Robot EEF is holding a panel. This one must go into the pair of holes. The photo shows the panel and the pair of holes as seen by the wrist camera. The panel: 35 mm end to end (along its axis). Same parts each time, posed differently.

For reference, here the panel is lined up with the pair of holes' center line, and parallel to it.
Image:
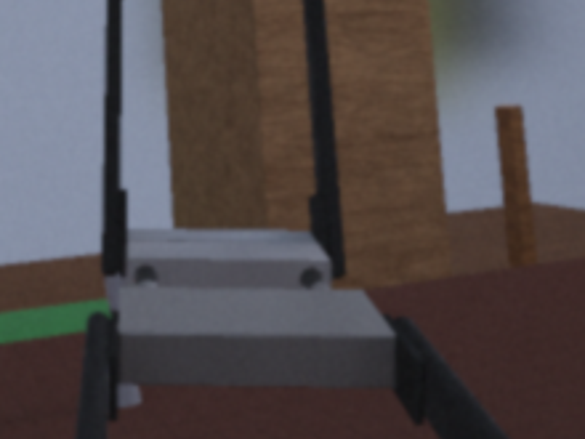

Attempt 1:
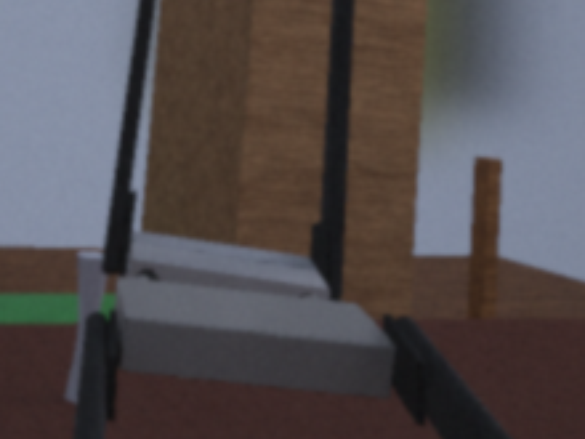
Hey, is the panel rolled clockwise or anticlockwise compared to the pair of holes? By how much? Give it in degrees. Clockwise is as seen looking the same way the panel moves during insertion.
1° anticlockwise
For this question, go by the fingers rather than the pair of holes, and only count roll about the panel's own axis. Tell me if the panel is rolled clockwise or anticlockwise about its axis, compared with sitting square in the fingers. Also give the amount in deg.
7° clockwise
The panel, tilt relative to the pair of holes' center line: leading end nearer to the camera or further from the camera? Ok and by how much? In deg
1° further
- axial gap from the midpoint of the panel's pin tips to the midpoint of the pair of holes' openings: 10.7 mm

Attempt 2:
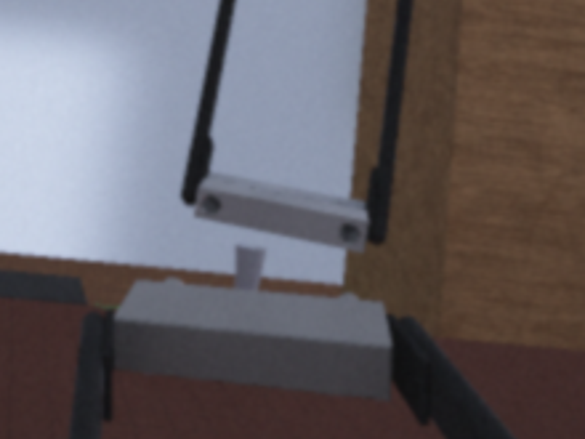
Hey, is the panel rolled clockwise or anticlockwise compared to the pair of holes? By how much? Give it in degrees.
7° anticlockwise
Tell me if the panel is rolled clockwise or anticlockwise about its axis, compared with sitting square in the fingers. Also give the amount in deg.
0°
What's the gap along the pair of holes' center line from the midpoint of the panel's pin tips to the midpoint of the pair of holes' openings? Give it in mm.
Hard to tell from nearly end-on: about 47 to 74 mm. A side view would settle it.

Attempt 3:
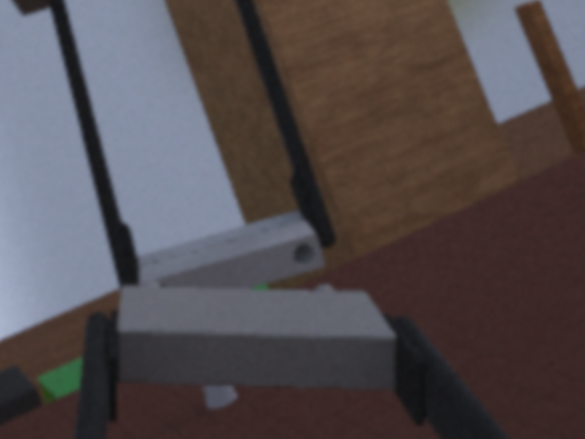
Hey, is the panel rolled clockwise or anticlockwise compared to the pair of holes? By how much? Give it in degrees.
17° clockwise
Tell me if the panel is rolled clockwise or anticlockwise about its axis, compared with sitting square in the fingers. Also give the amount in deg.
0°
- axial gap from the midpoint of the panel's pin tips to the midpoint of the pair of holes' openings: 30.0 mm
